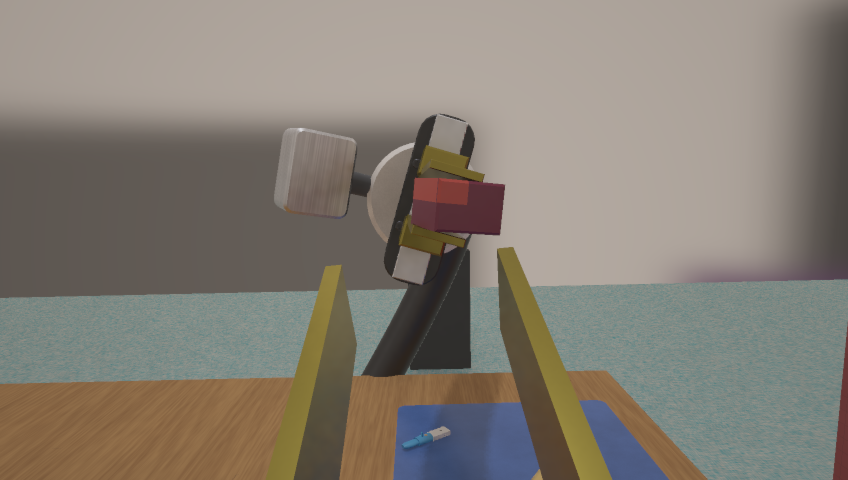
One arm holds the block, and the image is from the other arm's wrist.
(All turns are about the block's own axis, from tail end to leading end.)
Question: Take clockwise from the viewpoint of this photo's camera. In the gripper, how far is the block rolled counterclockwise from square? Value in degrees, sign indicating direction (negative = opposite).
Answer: 10.6
